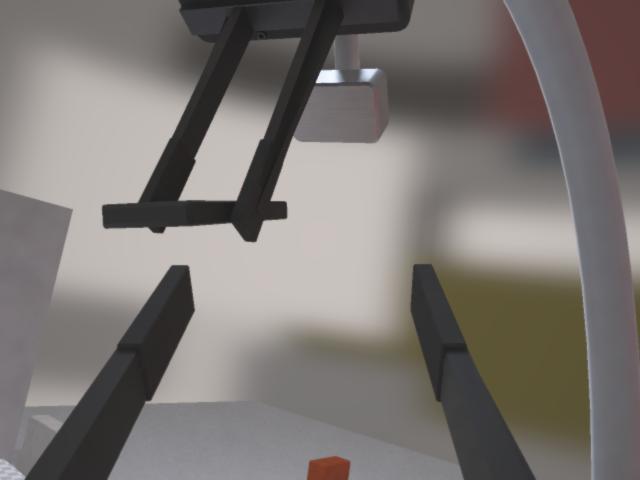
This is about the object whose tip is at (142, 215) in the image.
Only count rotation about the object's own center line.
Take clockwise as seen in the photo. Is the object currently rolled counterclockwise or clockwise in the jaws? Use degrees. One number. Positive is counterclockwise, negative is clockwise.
6
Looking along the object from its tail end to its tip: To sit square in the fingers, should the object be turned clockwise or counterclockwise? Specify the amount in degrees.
counterclockwise, 6°
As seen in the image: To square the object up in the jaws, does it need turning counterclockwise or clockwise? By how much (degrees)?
clockwise, 6°
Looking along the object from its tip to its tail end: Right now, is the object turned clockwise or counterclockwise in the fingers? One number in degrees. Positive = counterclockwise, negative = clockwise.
6
